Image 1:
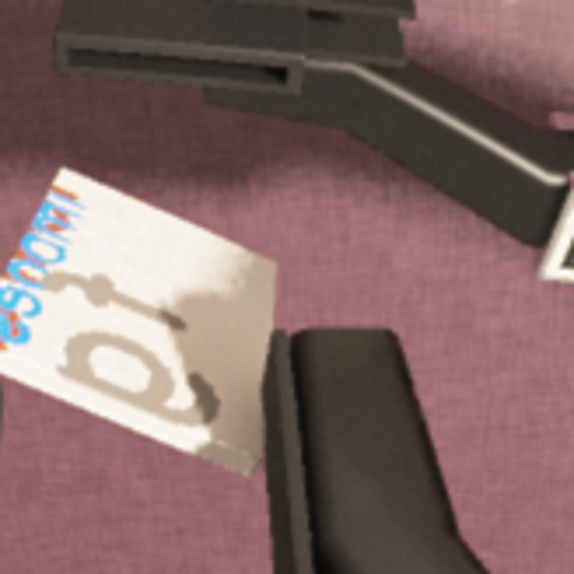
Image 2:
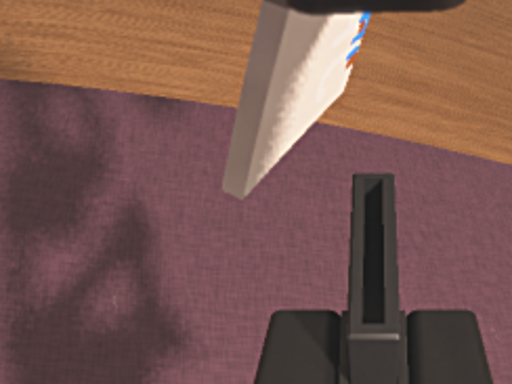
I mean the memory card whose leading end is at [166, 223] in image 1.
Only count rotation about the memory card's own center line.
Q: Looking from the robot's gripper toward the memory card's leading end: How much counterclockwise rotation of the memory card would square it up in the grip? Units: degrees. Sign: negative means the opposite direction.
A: 22.4

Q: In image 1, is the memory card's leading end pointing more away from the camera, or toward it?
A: Away
